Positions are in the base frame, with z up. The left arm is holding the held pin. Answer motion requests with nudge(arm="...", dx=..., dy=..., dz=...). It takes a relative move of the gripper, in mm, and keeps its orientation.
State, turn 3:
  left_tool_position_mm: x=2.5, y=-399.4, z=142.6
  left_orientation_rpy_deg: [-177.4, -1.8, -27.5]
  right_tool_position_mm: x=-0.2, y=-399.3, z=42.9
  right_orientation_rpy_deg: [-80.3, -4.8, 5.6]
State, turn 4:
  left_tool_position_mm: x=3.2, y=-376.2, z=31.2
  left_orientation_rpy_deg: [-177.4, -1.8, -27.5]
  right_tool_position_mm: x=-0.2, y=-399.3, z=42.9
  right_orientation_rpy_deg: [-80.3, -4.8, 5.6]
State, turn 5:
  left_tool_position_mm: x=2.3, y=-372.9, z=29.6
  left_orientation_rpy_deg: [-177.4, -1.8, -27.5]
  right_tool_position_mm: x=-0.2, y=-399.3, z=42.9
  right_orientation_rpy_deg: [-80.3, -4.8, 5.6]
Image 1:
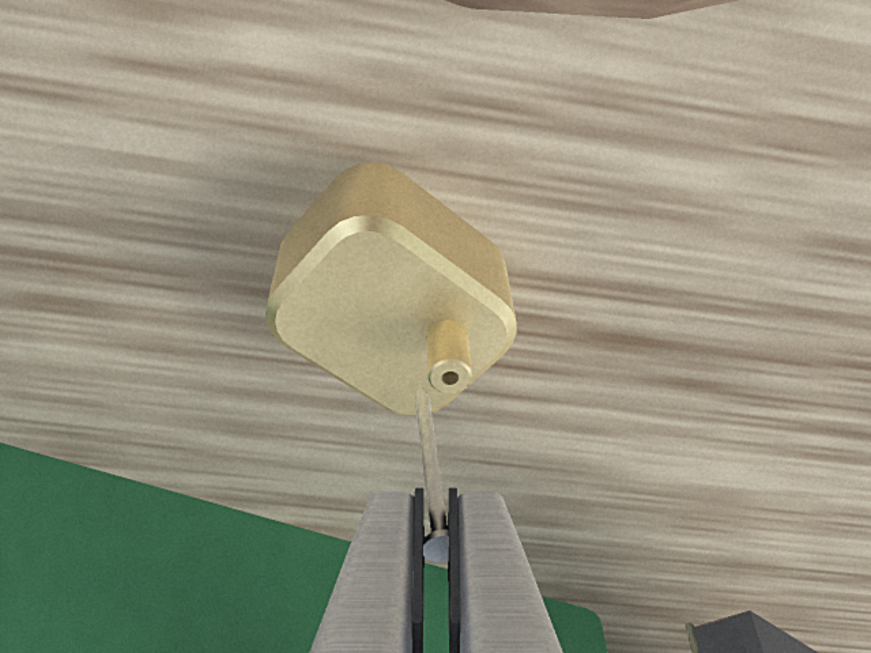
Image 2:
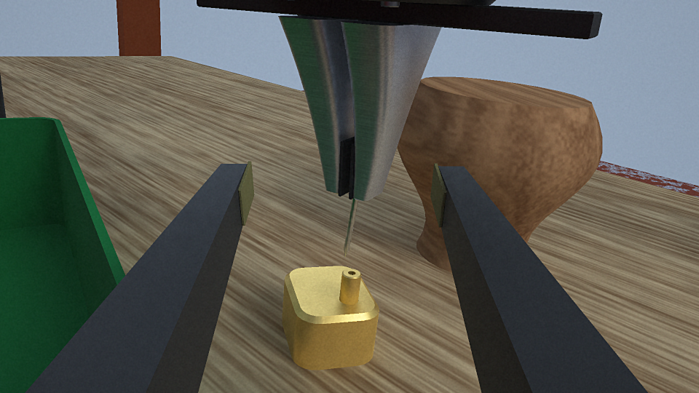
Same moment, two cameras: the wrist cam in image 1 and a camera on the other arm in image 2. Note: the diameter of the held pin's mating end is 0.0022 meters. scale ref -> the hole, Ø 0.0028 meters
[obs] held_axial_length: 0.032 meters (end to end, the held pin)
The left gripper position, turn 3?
x=2.5, y=-399.4, z=142.6

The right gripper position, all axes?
x=-0.2, y=-399.3, z=42.9

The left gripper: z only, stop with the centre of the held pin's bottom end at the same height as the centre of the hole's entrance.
nudge(arm="left", dx=0.0, dy=0.0, dz=-4.1)
